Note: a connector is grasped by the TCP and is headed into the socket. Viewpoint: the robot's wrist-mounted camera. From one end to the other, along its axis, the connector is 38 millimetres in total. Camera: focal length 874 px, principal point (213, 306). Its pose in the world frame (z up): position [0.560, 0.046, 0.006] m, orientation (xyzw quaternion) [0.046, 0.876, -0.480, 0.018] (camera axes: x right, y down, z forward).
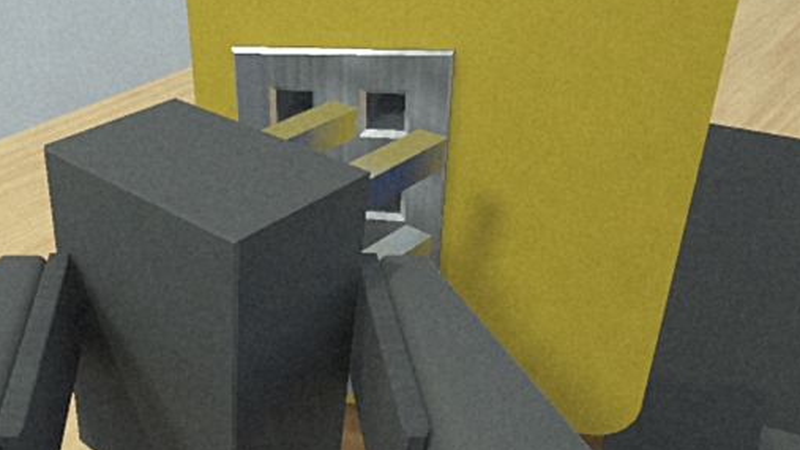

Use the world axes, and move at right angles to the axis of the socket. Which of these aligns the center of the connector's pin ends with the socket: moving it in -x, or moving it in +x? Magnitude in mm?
+x, 6.6 mm
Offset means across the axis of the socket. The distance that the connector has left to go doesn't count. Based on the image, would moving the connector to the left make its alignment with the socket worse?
No
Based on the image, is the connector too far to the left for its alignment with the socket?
No
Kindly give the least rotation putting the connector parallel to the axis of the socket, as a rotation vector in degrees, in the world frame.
[-2, 1, 28]
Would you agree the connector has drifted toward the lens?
Yes
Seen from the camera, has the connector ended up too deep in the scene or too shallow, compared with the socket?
Too shallow
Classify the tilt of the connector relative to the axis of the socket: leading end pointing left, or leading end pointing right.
right
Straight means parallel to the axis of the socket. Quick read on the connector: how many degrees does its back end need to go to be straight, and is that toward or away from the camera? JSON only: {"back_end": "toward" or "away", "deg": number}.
{"back_end": "toward", "deg": 7.3}
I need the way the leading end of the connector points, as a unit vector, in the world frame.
[-0.75, -0.66, -0.03]
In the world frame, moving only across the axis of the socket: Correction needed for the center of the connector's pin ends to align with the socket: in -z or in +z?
-z
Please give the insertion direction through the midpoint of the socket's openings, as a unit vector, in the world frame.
[-0.36, -0.93, 0.00]
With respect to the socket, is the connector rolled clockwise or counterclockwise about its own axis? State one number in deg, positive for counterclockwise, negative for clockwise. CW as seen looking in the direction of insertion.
-4.5
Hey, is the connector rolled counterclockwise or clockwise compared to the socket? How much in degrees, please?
clockwise, 4.5 deg
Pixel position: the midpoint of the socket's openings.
(338, 195)
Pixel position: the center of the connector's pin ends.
(375, 226)
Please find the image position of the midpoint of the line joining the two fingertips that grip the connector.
(213, 303)
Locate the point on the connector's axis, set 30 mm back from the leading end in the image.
(196, 329)
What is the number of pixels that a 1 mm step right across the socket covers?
7.3
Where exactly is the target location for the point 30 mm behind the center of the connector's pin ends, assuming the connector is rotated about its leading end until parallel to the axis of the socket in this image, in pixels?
(326, 374)
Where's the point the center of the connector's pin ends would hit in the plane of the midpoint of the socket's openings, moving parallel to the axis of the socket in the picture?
(391, 177)
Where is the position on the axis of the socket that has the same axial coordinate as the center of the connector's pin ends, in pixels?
(317, 244)
